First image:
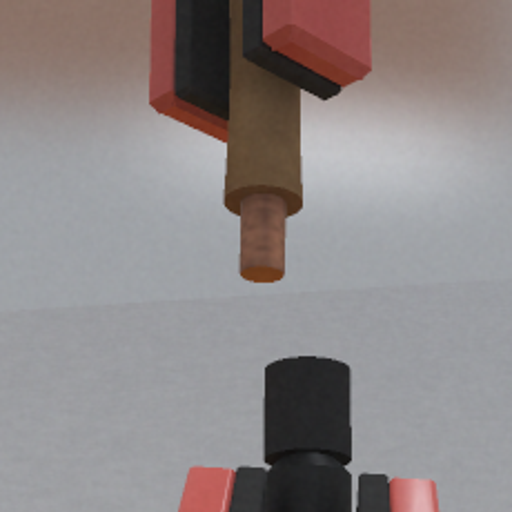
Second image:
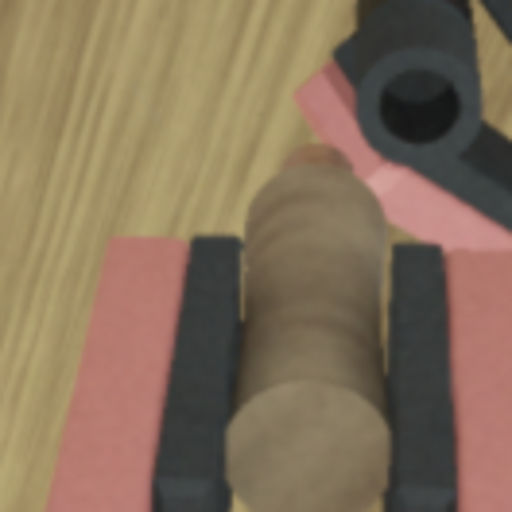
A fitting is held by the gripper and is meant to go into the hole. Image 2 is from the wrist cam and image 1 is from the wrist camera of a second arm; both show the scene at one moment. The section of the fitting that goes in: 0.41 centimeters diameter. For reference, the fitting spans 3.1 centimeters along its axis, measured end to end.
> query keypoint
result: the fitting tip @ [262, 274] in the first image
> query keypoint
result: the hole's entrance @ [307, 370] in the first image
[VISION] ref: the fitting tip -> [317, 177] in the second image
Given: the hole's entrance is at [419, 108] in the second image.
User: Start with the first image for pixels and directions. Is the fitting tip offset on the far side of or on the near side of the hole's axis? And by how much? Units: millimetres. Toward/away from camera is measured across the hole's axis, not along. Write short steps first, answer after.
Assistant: The first image: tip at [262, 274], hole at [307, 370]
The second image: tip at [317, 177], hole at [419, 108]
Let g be the gap along the axis, d the offset away from the first image's camera, and s the offset to the right in the first image
s ≈ -4.1 mm
In the first image it looks 8.6 mm out along the axis: 0.95 g - 0.32 d - 0.01 s = 8.6
In the second image it looks -5.7 mm across the axis (right is positive): -0.64 d + 0.77 s = -5.7
Solving: g = 10.3 mm, d = 4.0 mm
Answer: Far side, 4.0 mm
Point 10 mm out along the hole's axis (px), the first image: [307, 262]
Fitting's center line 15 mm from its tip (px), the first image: [264, 123]
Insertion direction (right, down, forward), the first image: [0.01, 0.98, -0.21]
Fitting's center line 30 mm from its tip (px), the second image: [308, 447]
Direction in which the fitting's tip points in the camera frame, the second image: [-0.01, -0.45, 0.89]
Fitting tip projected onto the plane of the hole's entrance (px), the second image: [320, 106]
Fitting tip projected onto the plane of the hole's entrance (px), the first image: [261, 384]
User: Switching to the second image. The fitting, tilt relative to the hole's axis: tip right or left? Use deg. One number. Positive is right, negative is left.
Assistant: 0
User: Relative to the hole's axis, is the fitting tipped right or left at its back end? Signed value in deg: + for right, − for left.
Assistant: 0
